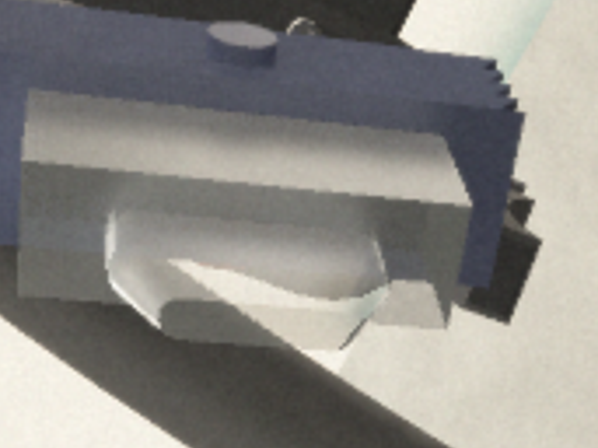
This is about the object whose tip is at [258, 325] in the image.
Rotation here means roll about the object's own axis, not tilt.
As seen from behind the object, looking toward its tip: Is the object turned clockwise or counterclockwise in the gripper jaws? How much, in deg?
clockwise, 15°
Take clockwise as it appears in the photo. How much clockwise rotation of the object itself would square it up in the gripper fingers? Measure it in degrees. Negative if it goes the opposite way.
15
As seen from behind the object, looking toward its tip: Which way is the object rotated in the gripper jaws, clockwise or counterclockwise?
clockwise
